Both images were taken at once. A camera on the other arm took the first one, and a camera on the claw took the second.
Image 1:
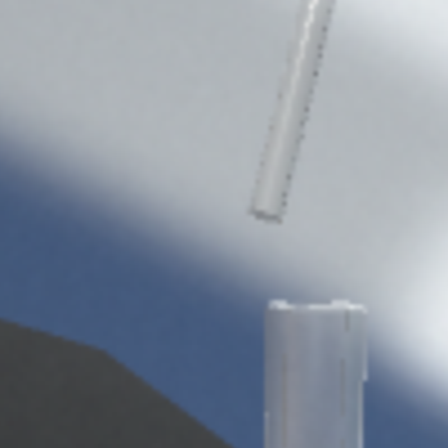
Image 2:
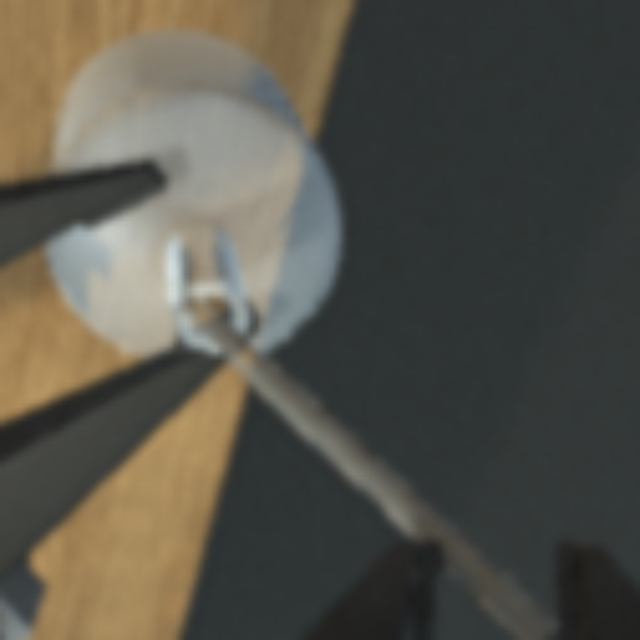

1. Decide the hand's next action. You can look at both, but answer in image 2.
Tilt the held component's tail end 19 degrees left and 5 degrees to the near side, pivoting on its tip. Shift the held component 2.7 mm right and 5.9 mm to the far side. Then slide it straight in.
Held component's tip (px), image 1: [265, 216]
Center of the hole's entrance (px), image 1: [316, 304]
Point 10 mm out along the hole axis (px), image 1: [318, 222]
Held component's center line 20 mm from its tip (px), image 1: [303, 60]
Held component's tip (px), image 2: [193, 308]
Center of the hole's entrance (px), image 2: [212, 317]
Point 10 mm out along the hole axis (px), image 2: [216, 339]
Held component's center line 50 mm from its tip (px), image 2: [345, 449]
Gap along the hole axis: 10.5 mm
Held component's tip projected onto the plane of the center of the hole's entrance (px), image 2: [189, 285]
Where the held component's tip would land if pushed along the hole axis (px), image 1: [264, 303]
